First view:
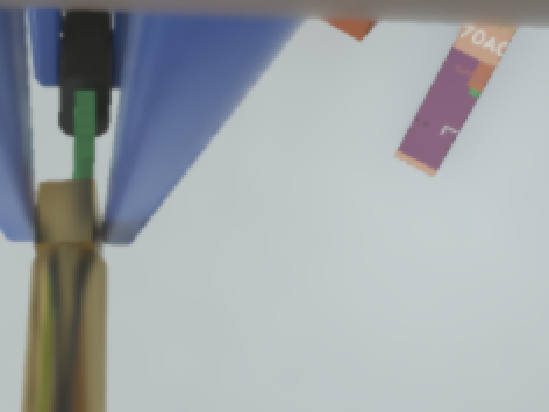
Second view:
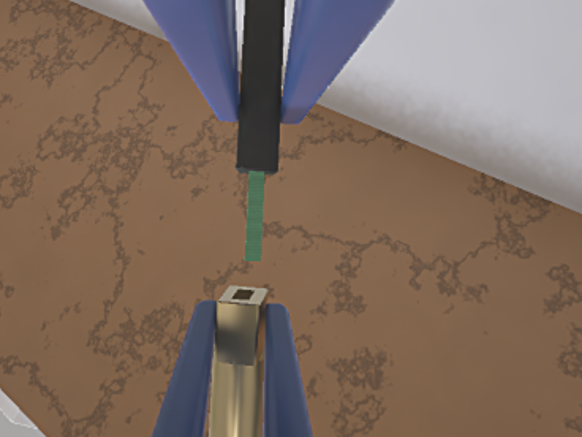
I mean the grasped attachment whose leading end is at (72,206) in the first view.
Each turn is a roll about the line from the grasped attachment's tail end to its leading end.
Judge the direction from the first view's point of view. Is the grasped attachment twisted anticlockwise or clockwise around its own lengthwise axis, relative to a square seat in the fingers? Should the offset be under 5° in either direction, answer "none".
anticlockwise

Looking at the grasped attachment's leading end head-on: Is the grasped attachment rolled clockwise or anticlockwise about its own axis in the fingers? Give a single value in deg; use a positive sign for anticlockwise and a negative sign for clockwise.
-9

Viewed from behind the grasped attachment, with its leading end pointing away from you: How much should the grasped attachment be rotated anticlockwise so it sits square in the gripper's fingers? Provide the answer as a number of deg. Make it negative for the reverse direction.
-9
